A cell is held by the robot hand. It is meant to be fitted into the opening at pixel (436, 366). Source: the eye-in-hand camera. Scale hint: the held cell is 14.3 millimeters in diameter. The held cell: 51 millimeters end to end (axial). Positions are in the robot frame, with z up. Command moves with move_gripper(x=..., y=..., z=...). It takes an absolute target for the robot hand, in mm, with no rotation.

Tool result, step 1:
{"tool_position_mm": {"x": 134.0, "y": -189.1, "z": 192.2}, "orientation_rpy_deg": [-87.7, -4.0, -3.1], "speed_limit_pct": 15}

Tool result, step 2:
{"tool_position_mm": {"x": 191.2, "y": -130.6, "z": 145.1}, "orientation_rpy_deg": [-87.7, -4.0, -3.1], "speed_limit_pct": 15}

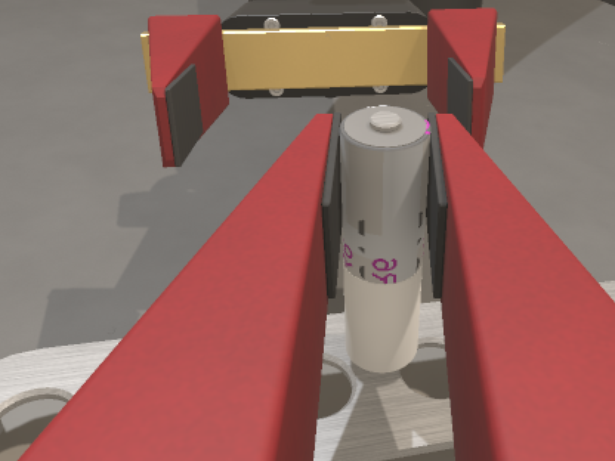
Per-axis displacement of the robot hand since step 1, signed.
{"x": 57.2, "y": 58.5, "z": -47.1}

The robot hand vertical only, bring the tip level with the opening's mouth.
move_gripper(x=191.2, y=-130.6, z=141.2)
